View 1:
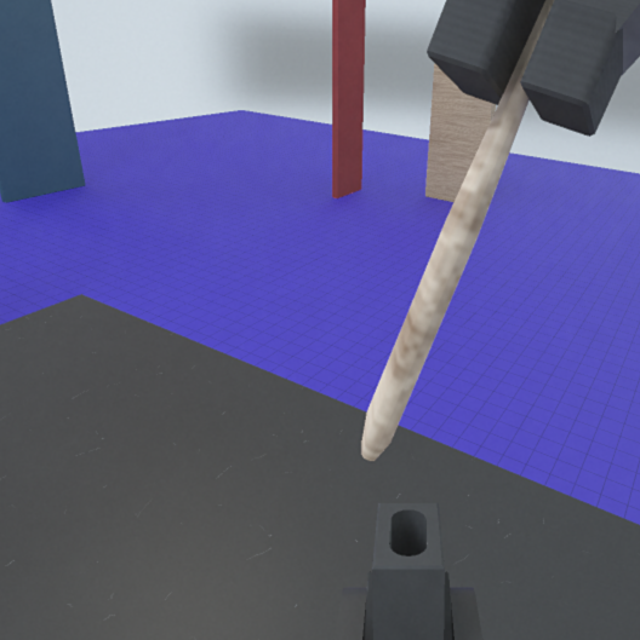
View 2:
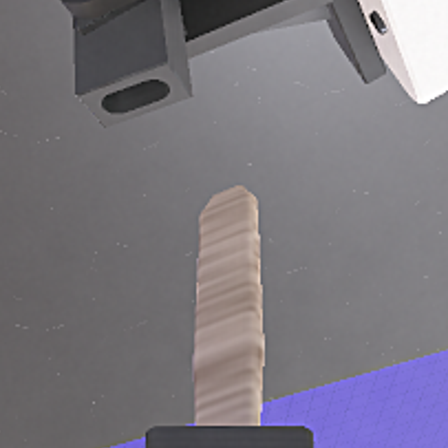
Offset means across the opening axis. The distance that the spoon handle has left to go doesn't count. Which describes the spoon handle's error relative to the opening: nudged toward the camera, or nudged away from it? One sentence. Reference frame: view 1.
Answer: It's nudged toward the camera.
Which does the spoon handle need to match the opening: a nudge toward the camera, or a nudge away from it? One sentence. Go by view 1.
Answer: It needs a nudge away from the camera.
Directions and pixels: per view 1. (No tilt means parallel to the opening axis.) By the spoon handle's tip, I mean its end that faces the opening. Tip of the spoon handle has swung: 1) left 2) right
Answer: 1
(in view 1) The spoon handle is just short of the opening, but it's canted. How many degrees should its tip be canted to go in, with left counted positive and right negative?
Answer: -22°
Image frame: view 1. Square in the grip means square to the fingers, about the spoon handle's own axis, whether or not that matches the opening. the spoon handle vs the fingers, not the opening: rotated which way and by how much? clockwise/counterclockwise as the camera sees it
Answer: counterclockwise, 27°
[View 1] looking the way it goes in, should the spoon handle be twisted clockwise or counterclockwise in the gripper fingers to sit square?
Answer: clockwise
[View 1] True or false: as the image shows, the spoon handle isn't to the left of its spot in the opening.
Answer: False
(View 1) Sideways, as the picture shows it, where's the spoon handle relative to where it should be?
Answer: Too far left
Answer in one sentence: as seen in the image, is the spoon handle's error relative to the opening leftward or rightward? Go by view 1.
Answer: Its error is leftward.
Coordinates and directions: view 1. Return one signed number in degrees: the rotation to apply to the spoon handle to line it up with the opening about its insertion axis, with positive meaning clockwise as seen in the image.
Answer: 5
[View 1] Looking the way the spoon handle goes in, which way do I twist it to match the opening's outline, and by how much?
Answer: Clockwise, 5°
